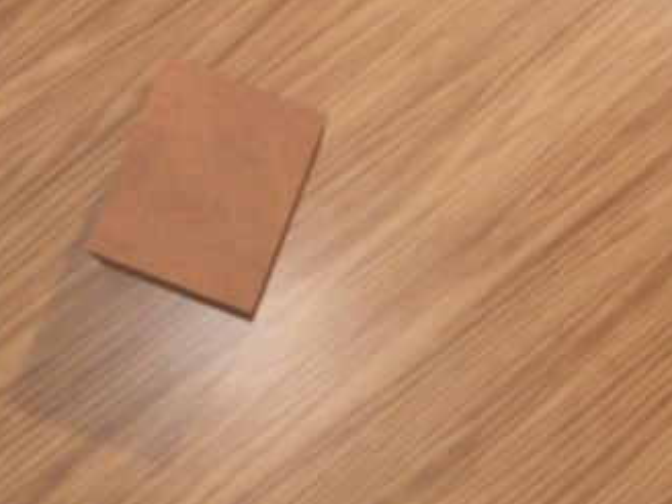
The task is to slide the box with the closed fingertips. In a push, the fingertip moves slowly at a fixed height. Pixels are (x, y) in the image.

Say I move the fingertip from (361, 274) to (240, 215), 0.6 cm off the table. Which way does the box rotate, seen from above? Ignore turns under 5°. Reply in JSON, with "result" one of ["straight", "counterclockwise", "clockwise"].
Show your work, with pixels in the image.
In the image, it goes mostly left.
The center of mass is at (211, 193). Projected to the push's height, it's at (213, 202).
The push's line passes through the center of mass.
Pushing left, through the center of mass, slides it with almost no turn.
Answer: {"result": "straight"}
